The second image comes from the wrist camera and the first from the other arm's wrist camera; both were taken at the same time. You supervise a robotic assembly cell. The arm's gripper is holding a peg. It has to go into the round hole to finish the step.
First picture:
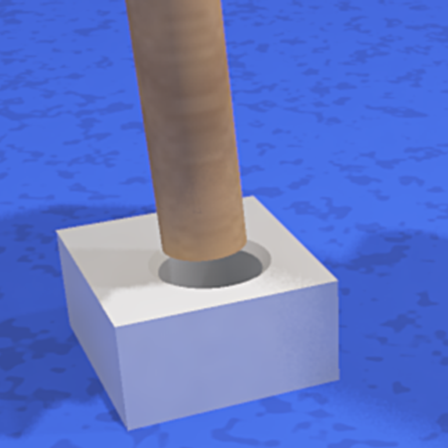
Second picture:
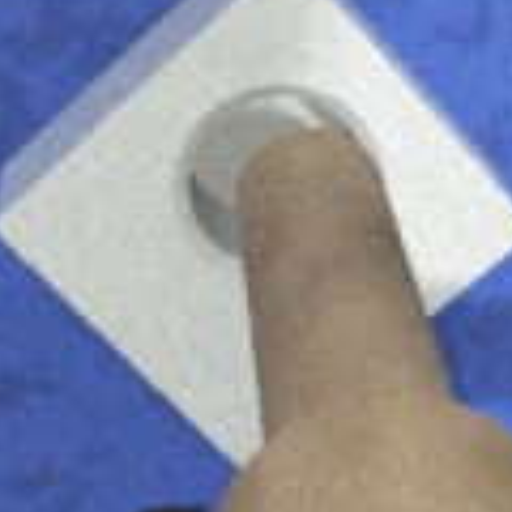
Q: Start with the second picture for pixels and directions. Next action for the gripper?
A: Swing the peg's back end 3.2 deg closer to the camera, pivoting on its tip. Move the peg 3.4 mm left. Then guide it straight in.
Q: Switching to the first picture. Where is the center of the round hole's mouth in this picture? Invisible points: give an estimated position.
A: [210, 261]
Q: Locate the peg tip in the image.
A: [204, 243]
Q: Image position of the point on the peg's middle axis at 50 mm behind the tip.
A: [173, 6]
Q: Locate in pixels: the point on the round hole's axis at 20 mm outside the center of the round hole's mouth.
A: [203, 175]
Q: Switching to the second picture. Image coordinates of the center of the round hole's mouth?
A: [278, 188]
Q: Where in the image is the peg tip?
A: [310, 198]
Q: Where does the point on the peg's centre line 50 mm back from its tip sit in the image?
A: [353, 396]
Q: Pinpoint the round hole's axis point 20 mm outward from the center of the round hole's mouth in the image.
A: [293, 244]
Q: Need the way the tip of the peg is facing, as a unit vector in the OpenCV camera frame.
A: [0.01, -0.49, 0.87]
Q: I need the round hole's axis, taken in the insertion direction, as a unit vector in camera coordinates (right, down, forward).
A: [0.00, -0.43, 0.90]
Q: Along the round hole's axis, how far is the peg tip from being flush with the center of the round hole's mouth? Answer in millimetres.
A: 5.8 mm
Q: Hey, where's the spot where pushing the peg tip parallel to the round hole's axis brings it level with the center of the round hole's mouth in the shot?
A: [305, 183]
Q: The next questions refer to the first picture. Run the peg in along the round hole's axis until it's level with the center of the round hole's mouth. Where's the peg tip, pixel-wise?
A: [206, 267]
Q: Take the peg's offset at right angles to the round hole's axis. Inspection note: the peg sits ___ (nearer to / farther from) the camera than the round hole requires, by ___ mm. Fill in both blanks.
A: Nearer to, 3.3 mm
